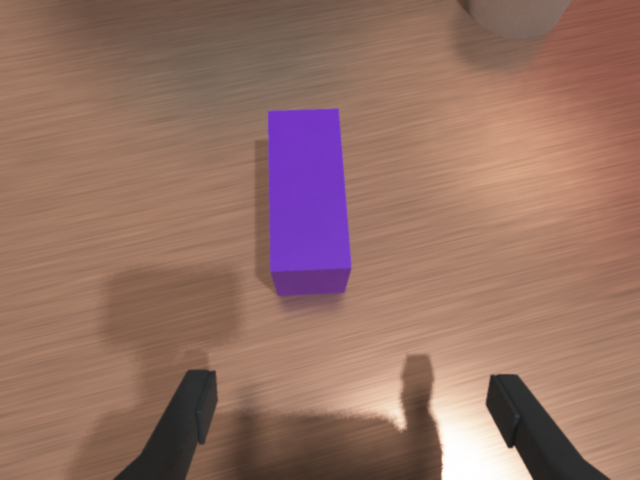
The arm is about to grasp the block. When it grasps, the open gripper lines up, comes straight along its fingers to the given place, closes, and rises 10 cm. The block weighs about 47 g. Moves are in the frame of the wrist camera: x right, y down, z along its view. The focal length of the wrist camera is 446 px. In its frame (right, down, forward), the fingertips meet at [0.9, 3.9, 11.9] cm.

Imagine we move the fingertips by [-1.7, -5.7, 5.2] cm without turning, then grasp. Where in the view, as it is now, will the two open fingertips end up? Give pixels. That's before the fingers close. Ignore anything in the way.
[203, 193] and [392, 196]

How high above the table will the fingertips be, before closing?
1.5 cm

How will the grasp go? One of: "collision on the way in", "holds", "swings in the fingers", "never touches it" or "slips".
holds
